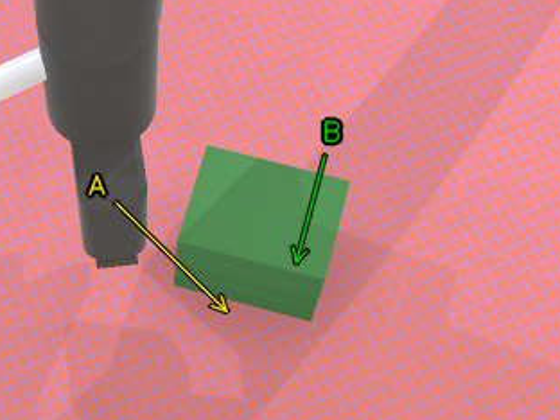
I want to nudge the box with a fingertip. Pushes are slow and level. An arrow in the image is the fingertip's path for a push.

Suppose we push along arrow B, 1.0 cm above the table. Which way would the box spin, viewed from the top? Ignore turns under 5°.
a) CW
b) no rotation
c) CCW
a
